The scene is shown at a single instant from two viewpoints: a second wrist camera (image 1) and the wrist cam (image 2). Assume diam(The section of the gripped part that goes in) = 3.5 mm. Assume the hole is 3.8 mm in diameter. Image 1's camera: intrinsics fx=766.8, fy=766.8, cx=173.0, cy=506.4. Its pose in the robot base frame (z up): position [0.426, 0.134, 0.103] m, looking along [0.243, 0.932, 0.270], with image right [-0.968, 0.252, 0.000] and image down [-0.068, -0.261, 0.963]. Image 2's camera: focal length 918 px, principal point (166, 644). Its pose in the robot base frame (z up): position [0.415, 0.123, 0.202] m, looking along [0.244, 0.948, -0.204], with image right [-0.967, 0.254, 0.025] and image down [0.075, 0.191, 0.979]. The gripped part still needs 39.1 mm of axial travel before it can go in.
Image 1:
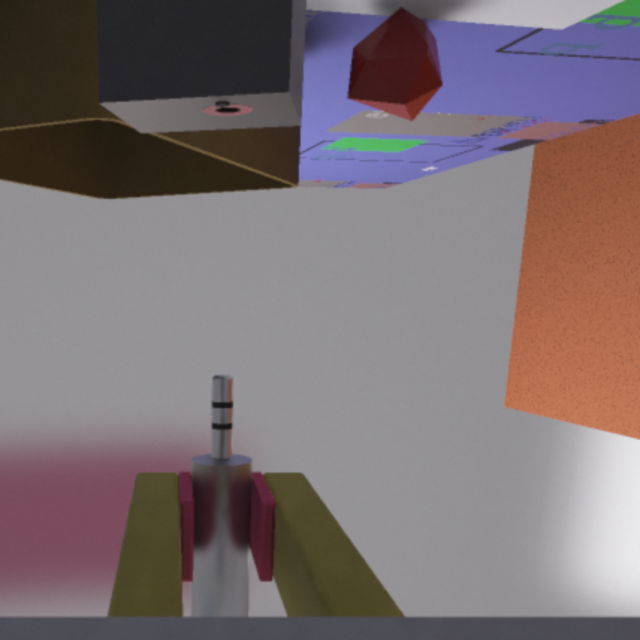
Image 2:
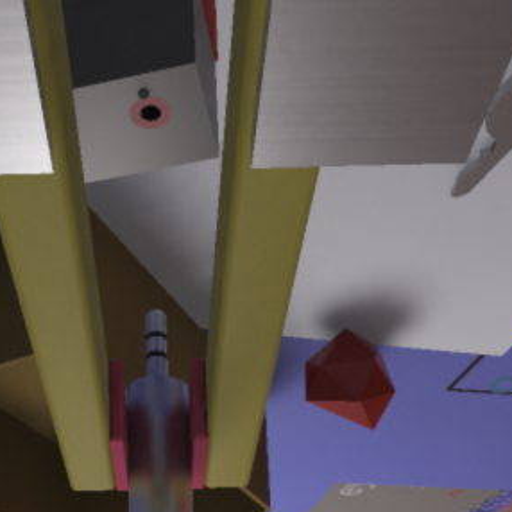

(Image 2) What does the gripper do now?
It's lined up and straight, so push it straight in.
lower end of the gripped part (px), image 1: (222, 375)
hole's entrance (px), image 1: (227, 109)
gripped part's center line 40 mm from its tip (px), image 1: (219, 603)
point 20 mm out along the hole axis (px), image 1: (225, 251)
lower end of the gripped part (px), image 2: (155, 314)
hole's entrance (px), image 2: (150, 113)
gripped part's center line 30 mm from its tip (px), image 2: (160, 482)
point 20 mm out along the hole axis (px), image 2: (153, 213)
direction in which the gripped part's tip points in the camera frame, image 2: [-0.03, -0.98, 0.21]
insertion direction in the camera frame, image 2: [-0.02, -0.98, 0.20]
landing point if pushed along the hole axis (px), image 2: (150, 113)
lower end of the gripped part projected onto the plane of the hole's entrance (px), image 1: (227, 109)
